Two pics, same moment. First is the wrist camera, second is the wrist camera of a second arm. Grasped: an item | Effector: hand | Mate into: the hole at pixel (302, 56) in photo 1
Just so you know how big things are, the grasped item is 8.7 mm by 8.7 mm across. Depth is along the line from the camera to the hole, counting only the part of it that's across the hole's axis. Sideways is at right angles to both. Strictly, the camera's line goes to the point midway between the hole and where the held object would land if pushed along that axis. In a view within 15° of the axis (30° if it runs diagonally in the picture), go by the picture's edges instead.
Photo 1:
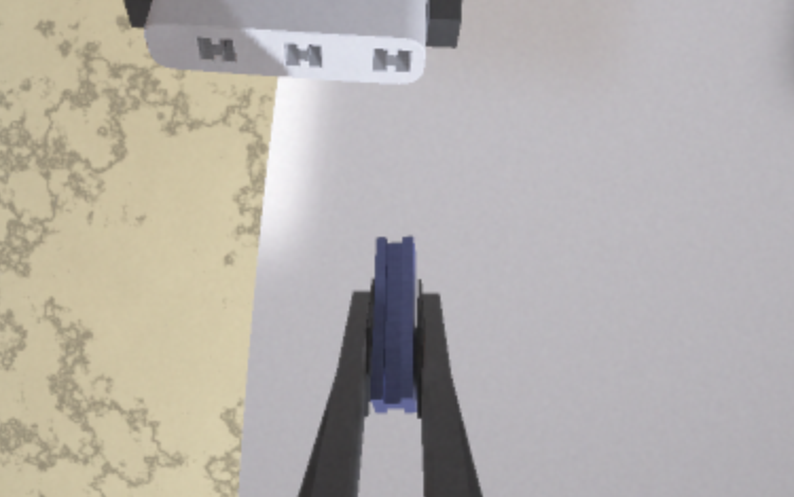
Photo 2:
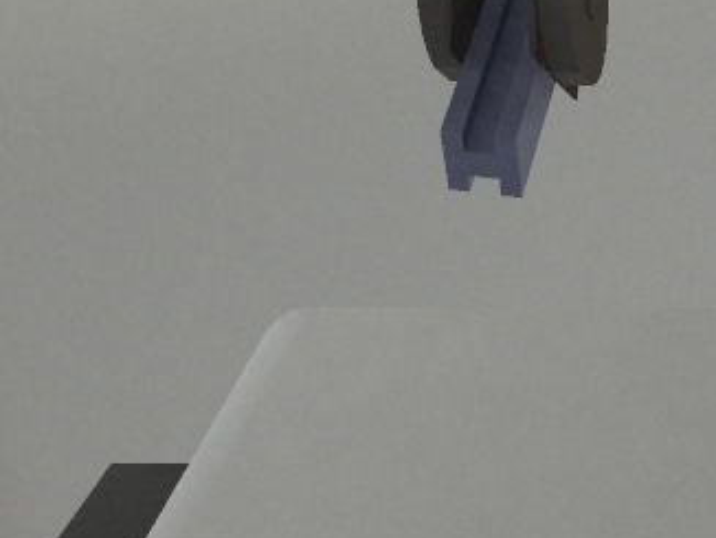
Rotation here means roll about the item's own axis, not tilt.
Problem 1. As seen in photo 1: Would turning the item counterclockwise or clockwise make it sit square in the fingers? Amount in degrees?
clockwise, 7°
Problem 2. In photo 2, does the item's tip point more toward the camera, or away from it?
toward
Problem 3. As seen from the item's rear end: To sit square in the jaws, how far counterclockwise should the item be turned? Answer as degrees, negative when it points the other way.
-7
